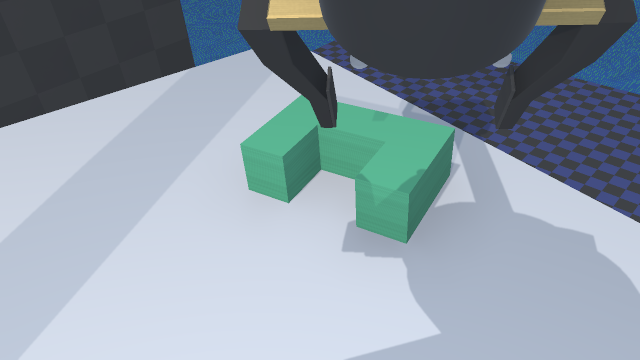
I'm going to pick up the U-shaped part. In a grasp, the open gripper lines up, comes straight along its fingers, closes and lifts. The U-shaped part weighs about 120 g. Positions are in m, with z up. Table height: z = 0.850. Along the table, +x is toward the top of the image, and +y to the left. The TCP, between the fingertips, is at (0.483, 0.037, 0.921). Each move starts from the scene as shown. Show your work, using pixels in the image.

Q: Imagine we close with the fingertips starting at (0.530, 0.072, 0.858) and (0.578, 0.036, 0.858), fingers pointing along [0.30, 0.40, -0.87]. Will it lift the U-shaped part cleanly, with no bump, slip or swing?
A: Open fingertips: (331, 179) and (387, 129)
Their height above the table: 0.008 m
Way in: clear.
The fingers overlap it by 0.029 m from their tips.
Width at the pads: 0.028 m
Once gripped, the pads press on it about 5° from head-on.
Weight: about 120 g
Center of mass: (351, 156)
The pads can hold that.
Answer: Yes.

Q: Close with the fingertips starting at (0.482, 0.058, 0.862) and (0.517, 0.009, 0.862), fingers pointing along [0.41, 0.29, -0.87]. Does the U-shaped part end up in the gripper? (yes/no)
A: Open fingertips: (362, 233) and (454, 182)
Their height above the table: 0.012 m
Way in: clear.
The fingers overlap it by 0.020 m from their tips.
They meet a corner or a slope.
That's too steep for friction to hold.
Answer: no

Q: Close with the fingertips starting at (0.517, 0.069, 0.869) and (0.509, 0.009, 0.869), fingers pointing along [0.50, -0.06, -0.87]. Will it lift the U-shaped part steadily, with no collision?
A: Open fingertips: (336, 176) and (458, 179)
Their height above the table: 0.019 m
Way in: clear.
The fingers overlap it by 0.016 m from their tips.
Width at the pads: 0.036 m
Once gripped, the pads press on it head-on.
Weight: about 120 g
Center of mass: (351, 156)
The pads can hold that.
Answer: Yes.

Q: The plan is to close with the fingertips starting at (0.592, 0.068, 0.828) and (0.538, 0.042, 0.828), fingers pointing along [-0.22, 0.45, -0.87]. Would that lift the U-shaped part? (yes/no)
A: Open fingertips: (337, 159) and (383, 209)
Their height above the table: -0.022 m
Way in: a finger hits the U-shaped part at (435, 123).
Answer: no

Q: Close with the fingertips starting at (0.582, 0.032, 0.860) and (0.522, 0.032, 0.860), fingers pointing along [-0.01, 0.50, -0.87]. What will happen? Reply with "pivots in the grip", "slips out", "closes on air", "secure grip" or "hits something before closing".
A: Open fingertips: (393, 123) and (407, 181)
Their height above the table: 0.010 m
Way in: a finger hits the U-shaped part at (441, 147).
Answer: hits something before closing

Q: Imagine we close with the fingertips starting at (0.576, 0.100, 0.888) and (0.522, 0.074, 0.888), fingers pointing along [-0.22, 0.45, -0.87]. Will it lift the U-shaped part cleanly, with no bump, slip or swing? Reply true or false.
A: Open fingertips: (278, 92) and (323, 140)
Their height above the table: 0.038 m
Way in: clear.
Between the pads: nothing. They close 0.006 m short of it.
Answer: false
